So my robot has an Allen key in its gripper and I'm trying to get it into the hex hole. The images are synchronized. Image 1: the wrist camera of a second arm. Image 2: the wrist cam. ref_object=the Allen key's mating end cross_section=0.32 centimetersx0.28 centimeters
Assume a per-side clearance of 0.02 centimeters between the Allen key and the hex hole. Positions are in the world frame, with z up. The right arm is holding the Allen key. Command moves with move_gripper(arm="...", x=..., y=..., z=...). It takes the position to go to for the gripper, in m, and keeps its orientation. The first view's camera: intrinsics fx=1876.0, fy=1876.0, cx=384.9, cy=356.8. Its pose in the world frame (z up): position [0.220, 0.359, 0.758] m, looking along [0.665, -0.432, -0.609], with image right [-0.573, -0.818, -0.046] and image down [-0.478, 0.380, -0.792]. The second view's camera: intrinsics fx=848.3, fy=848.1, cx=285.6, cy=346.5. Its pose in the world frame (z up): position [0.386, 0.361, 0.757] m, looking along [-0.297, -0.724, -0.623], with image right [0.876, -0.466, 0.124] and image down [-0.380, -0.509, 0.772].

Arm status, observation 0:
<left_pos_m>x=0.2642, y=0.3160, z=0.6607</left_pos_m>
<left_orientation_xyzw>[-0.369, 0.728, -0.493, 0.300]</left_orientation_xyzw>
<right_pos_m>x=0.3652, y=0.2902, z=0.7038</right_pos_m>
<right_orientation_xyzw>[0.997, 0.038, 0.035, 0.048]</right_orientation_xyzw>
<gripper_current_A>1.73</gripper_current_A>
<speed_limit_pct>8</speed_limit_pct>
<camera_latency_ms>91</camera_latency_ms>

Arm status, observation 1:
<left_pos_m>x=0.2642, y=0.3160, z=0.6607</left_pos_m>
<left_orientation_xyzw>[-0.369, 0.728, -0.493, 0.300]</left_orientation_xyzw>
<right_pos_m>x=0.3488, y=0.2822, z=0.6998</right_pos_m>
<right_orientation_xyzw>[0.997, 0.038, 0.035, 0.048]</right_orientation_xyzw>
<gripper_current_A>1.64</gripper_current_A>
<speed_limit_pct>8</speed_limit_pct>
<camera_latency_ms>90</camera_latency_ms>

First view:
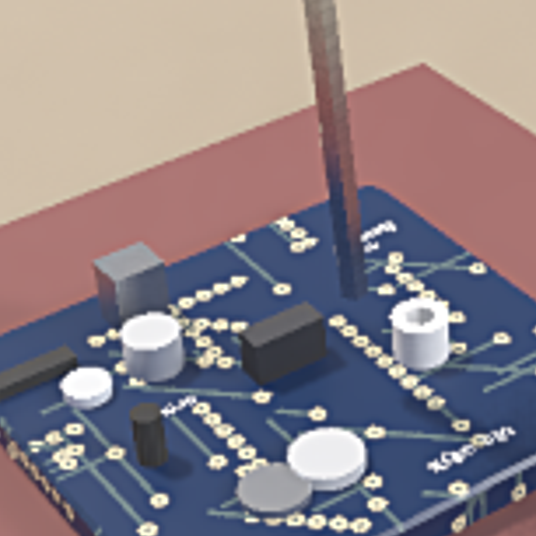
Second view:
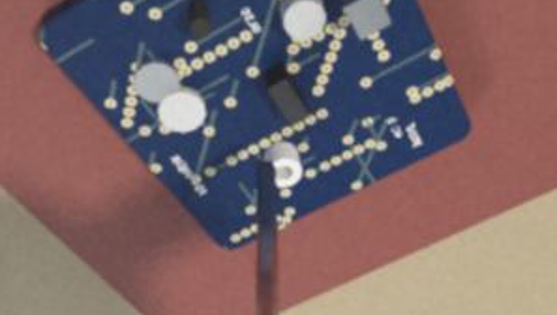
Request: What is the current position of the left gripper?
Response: x=0.2642, y=0.3160, z=0.6607
